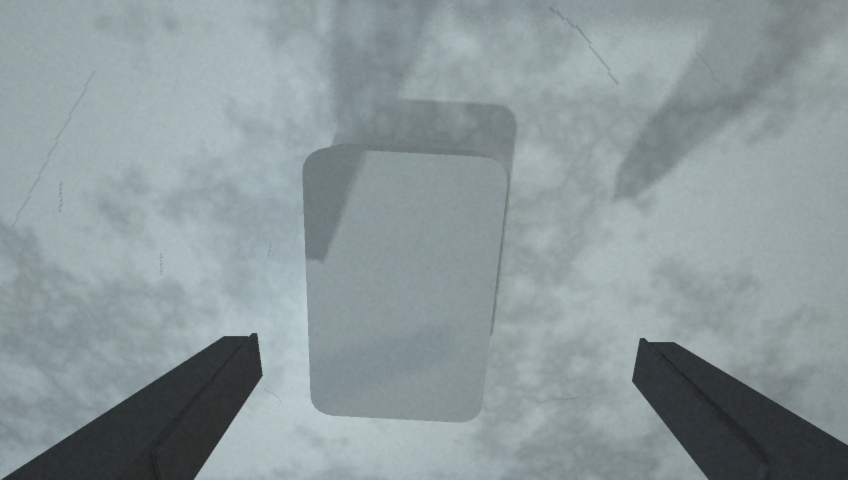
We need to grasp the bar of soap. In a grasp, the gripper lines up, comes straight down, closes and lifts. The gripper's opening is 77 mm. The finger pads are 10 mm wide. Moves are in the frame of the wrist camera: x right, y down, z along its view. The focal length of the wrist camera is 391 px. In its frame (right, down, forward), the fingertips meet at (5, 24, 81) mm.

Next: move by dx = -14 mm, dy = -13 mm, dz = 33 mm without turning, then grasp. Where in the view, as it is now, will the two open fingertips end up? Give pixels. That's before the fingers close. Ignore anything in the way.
(258, 277) and (524, 280)

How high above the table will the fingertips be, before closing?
16 mm

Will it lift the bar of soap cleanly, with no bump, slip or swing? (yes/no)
yes

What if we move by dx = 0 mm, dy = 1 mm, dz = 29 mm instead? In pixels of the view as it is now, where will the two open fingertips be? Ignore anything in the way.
(303, 328) and (579, 332)
